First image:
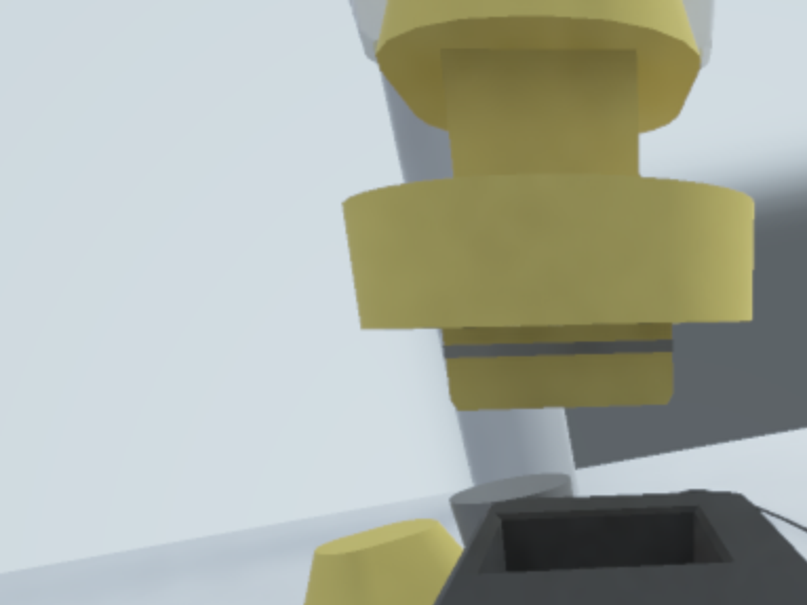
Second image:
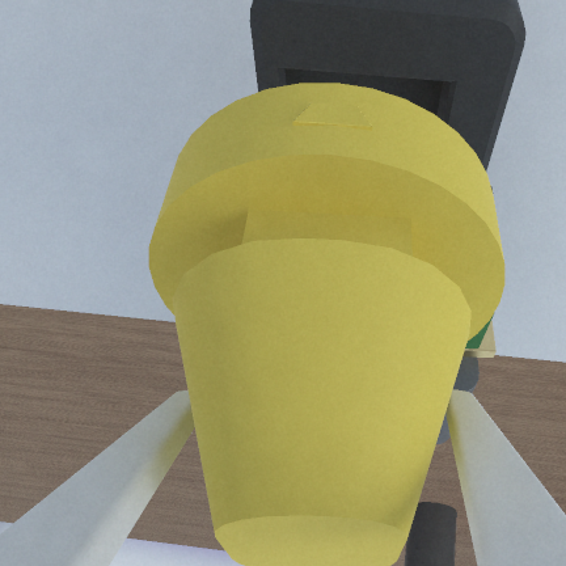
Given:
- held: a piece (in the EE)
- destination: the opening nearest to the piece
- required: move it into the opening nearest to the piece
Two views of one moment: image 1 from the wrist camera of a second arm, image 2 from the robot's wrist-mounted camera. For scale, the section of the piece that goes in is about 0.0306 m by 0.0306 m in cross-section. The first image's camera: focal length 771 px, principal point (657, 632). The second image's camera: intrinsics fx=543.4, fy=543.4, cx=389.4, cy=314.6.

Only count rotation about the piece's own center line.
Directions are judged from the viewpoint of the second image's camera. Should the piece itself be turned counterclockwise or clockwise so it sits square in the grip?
counterclockwise
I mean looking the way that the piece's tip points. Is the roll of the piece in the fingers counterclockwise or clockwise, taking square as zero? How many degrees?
4° clockwise
